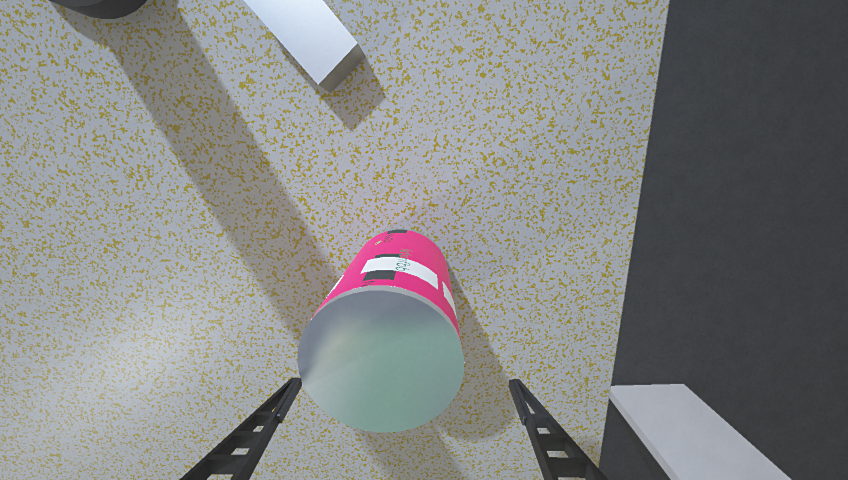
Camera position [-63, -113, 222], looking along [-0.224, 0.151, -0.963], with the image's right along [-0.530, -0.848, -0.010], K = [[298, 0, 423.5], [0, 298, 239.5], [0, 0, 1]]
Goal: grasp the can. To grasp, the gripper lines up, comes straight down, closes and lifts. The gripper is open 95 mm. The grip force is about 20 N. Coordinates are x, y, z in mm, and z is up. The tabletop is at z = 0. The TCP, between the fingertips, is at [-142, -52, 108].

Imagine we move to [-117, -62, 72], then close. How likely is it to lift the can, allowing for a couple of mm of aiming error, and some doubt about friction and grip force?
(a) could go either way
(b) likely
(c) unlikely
a
